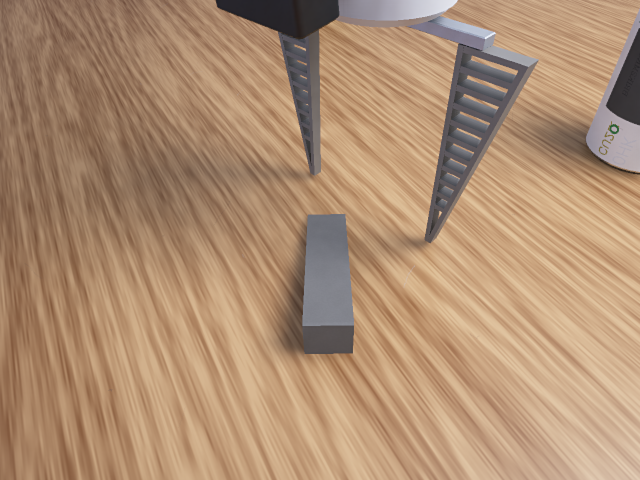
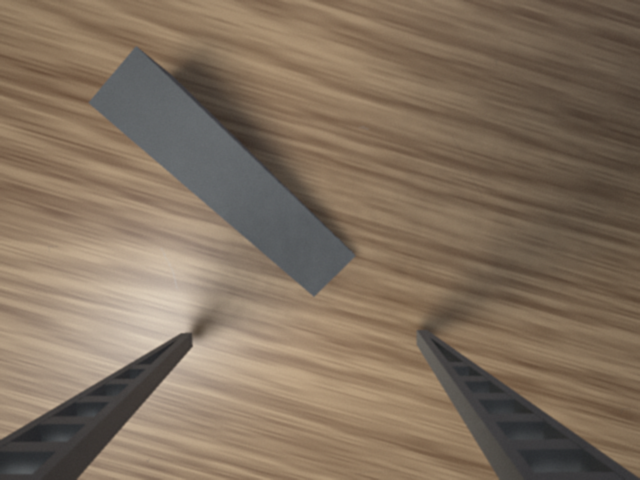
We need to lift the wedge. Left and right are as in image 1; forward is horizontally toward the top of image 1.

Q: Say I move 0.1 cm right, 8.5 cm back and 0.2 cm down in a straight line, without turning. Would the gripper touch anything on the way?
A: Yes.
